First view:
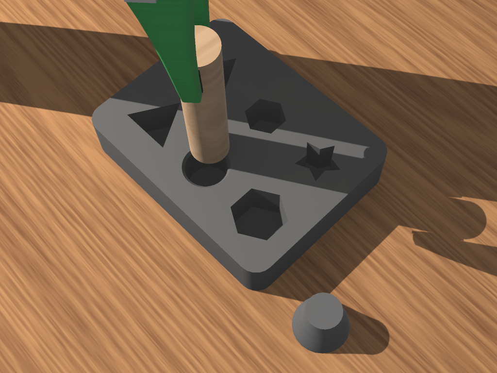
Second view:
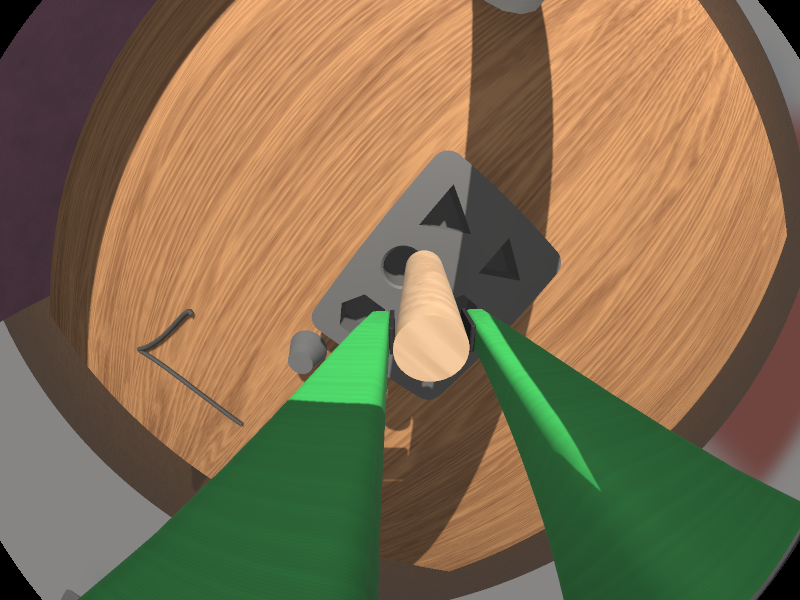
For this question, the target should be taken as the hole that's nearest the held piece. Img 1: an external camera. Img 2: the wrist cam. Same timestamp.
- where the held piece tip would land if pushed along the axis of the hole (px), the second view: (424, 268)
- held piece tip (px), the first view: (209, 145)

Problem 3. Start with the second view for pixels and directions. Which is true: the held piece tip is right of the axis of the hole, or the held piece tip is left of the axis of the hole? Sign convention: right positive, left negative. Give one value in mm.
15.0

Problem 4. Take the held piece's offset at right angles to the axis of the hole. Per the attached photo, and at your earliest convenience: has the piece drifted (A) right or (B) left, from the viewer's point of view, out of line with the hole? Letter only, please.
A
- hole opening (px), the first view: (206, 166)
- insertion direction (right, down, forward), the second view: [-0.01, -0.34, 0.94]
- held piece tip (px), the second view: (424, 268)
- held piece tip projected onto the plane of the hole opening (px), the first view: (209, 146)
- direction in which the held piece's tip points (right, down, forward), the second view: [0.06, -0.35, 0.94]
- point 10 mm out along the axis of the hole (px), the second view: (403, 271)
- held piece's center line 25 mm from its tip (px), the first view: (207, 127)

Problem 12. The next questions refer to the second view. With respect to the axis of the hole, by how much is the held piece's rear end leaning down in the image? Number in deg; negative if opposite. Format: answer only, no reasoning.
1

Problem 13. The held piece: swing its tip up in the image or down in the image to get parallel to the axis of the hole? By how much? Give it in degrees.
1° down
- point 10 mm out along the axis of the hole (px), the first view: (204, 158)

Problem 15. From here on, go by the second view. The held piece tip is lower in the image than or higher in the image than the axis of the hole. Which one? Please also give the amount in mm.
0.4 mm lower

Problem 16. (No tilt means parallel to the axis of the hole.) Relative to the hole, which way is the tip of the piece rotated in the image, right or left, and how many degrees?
Right, 4 degrees

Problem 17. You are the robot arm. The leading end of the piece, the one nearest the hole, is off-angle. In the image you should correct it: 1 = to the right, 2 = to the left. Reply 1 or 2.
2
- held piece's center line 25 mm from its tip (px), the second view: (425, 278)
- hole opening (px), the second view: (403, 267)

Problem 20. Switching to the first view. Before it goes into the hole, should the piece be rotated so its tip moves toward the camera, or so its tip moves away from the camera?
It should be rotated so its tip moves toward the camera.

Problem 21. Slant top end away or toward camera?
away
